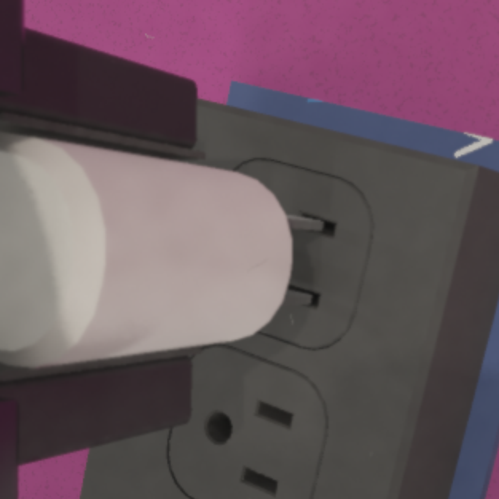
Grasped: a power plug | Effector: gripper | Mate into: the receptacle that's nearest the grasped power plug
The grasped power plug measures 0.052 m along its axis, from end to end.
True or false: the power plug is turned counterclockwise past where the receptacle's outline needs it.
True
